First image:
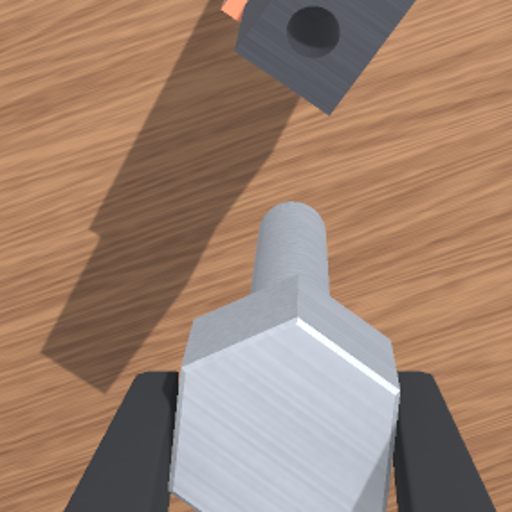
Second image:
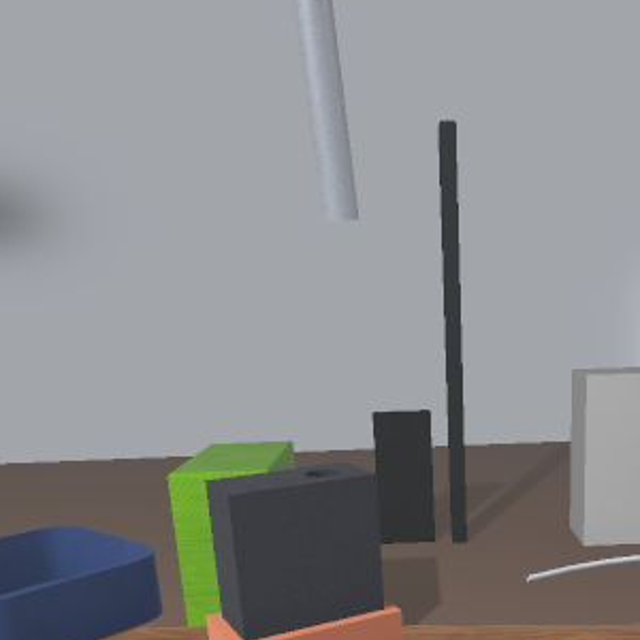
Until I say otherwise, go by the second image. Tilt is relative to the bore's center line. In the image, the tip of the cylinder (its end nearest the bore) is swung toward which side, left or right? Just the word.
right

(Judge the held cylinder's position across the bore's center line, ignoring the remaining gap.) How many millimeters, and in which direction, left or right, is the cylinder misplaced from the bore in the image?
11 mm, right

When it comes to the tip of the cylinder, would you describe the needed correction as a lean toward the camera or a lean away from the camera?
Toward

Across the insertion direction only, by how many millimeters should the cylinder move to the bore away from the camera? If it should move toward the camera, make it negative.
-10 mm

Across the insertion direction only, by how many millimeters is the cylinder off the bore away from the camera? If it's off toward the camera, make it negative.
+10 mm
